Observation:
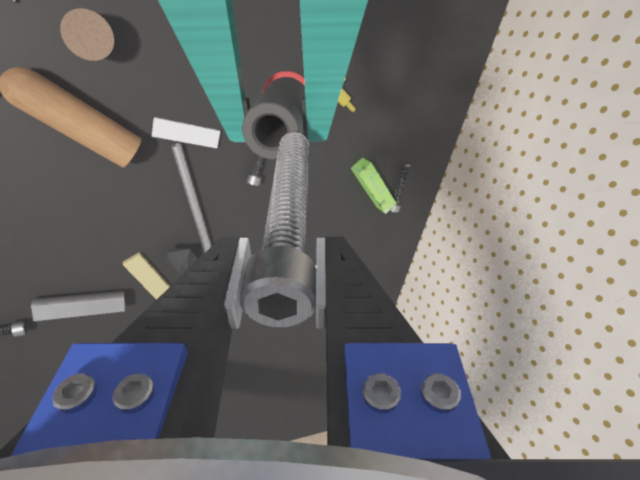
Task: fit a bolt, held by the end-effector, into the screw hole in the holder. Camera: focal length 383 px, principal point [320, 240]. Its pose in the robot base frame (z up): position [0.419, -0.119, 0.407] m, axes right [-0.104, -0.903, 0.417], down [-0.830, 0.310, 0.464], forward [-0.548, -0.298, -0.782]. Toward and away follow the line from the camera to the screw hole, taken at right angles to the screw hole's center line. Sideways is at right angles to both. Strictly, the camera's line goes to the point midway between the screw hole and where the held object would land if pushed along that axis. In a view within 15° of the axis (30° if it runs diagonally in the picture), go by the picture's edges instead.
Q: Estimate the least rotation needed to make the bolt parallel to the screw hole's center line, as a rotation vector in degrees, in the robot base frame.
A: [-3, 7, -4]
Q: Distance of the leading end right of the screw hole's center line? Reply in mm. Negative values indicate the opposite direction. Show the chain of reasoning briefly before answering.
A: Leading end at [294, 145], screw hole at [270, 132]
Gap along the axis ≈ 1.9 mm
Pushed straight in, it lands at [295, 143]
Its miss has a component of 26.8 px right
Scale that way ≈ 3.06 px/mm
Offset = 26.8 / 3.06 = 8.8 mm
Answer: 8.8
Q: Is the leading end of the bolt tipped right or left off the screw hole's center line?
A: left
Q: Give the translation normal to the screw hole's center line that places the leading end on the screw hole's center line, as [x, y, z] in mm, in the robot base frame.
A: [4.3, 6.7, -3.7]
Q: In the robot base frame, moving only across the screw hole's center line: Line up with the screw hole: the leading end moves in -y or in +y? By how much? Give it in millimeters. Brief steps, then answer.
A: Move right ≈ -8.8 mm, along [-0.52, -0.75, 0.41]
Move away from the camera ≈ 0.3 mm, along [-0.85, 0.46, -0.25]
y: -8.8 × -0.75 + 0.3 × 0.46 = 6.7 mm
Answer: +y, 6.7 mm
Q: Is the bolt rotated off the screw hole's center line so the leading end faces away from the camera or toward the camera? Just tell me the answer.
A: toward
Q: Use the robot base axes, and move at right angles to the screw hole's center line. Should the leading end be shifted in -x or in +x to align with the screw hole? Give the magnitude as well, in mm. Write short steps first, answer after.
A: Move right ≈ -8.8 mm, along [-0.52, -0.75, 0.41]
Move away from the camera ≈ 0.3 mm, along [-0.85, 0.46, -0.25]
x: -8.8 × -0.52 + 0.3 × -0.85 = 4.3 mm
Answer: +x, 4.3 mm
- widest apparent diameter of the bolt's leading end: 29 px
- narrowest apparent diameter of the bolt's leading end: 26 px
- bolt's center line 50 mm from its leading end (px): [283, 248]
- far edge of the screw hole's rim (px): [264, 146]
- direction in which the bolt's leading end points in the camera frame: [0.00, -0.67, 0.75]
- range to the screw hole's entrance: 13.3 cm
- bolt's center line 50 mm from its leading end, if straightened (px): [267, 223]
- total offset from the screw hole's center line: 8.8 mm
